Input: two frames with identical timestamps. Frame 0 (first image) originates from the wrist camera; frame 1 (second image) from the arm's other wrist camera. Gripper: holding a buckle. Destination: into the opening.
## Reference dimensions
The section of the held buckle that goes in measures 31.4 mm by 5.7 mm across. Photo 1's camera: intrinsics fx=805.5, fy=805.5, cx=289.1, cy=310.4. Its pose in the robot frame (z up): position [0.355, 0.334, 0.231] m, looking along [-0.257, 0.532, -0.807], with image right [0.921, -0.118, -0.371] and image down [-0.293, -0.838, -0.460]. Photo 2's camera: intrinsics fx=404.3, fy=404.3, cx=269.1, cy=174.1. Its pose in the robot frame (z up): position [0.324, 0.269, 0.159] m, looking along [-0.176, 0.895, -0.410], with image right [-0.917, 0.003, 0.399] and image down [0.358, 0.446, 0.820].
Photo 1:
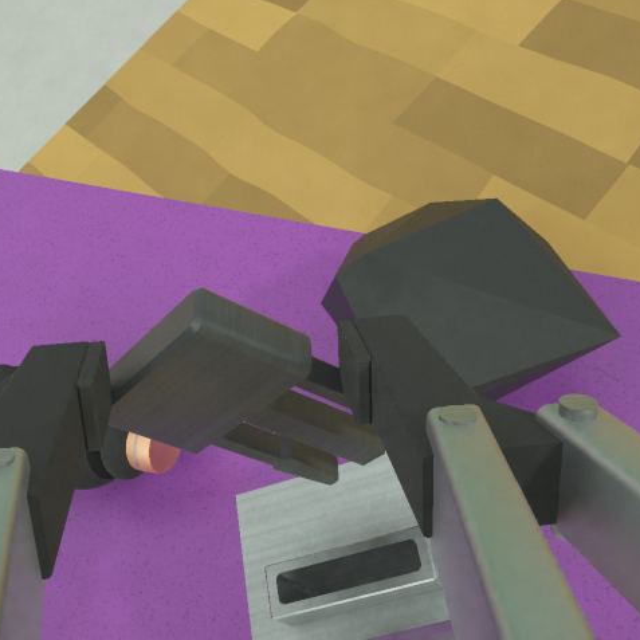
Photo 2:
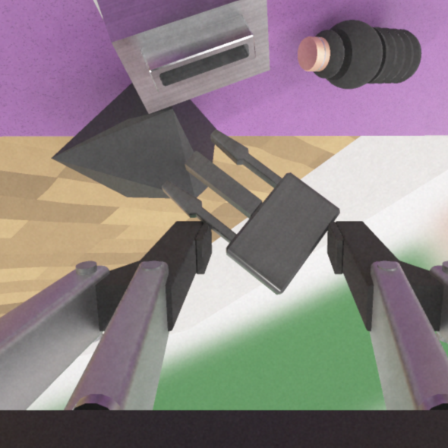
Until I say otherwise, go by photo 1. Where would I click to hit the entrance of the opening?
[346, 572]

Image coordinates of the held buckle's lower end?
[374, 447]

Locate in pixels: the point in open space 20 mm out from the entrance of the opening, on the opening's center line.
[314, 551]

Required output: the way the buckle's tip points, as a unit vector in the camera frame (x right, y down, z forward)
[0.79, 0.37, 0.49]

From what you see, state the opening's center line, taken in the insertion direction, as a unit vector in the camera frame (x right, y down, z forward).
[0.37, 0.46, 0.81]

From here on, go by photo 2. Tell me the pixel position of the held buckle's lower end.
[190, 159]

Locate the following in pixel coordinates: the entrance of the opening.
[205, 65]

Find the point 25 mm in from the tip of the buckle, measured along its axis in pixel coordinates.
[246, 202]

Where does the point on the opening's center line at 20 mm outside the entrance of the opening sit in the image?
[226, 108]

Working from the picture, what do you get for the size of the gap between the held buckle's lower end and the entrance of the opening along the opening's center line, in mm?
24.0

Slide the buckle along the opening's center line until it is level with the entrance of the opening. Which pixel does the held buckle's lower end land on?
[170, 108]

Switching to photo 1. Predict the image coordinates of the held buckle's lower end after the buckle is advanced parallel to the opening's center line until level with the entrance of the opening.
[406, 482]

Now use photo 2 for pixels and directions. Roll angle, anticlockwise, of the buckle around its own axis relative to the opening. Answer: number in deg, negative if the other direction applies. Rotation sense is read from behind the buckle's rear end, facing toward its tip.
-3

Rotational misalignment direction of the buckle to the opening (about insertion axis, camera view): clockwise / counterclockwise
clockwise

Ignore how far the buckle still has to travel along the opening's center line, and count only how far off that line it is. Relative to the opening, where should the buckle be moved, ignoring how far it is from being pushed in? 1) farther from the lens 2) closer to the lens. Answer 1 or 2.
2

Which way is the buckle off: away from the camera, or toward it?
away

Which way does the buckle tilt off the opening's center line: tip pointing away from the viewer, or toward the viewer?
toward

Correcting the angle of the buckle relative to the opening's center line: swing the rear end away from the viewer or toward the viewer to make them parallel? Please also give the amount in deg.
12° toward

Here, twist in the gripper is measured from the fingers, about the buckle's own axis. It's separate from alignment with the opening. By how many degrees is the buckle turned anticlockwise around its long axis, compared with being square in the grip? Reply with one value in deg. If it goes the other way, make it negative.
-10

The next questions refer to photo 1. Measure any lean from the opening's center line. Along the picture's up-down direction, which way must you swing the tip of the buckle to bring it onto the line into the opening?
Upward

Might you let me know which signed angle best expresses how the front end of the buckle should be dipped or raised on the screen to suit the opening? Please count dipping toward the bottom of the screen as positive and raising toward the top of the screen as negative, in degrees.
-4°
